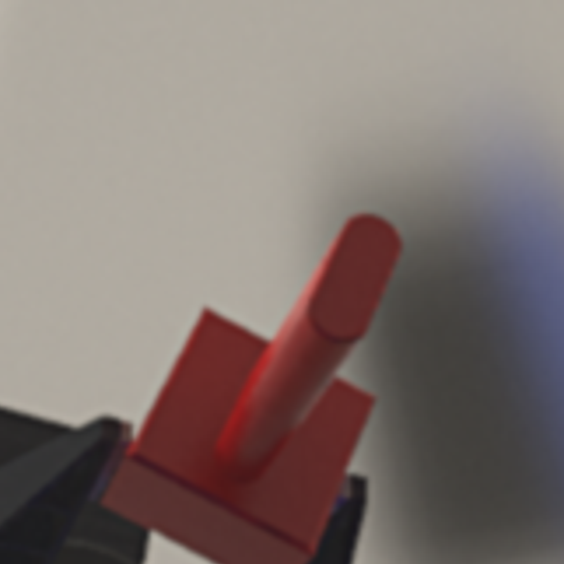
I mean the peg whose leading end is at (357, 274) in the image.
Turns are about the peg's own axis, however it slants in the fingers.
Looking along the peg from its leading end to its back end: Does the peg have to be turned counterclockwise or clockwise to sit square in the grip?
Counterclockwise

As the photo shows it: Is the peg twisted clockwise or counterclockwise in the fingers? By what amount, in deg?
Clockwise, 19.7°

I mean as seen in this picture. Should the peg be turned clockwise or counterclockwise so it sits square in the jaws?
Counterclockwise

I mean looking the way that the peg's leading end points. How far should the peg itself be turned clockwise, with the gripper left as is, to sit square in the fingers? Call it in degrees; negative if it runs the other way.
19.7
